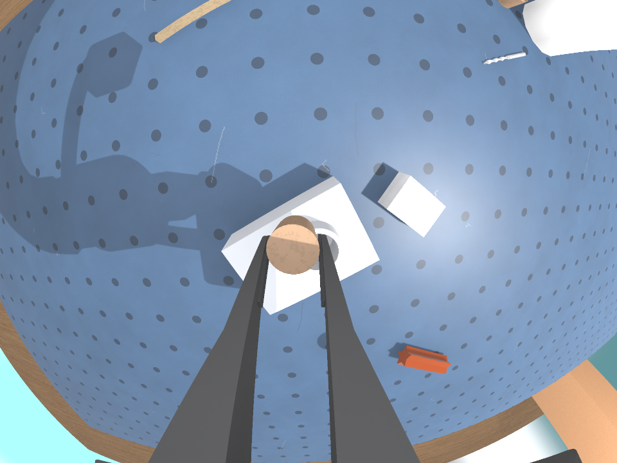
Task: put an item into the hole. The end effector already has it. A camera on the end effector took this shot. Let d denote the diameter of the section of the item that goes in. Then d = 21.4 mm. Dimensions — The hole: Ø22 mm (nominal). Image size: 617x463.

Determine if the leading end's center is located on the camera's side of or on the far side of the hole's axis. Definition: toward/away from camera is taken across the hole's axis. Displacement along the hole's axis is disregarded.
Camera's side

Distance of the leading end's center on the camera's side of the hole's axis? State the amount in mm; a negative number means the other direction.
13

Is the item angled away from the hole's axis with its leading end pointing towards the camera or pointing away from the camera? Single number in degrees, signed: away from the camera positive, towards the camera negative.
4

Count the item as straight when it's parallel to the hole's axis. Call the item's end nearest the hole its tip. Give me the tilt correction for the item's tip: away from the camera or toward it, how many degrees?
Toward the camera, 4°

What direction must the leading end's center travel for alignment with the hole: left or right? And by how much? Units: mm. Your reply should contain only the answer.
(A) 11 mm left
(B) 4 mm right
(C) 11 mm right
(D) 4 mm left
C

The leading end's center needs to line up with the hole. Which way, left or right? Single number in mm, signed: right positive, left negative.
11

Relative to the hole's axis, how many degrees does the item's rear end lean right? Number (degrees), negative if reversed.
-3
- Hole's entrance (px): (318, 252)
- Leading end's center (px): (295, 234)
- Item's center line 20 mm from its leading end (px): (293, 247)
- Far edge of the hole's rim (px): (320, 270)
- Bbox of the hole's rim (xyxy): [298, 233, 338, 270]
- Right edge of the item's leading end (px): (315, 232)
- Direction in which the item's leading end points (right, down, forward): [0.00, -0.27, 0.96]
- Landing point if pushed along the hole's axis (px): (295, 232)
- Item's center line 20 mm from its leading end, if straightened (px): (295, 250)
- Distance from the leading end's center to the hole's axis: 17 mm
